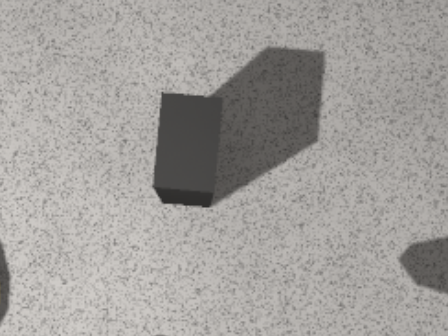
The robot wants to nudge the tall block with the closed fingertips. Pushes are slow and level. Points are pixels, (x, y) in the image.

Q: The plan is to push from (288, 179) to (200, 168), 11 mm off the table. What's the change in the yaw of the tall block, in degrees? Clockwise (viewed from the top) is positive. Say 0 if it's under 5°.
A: 0
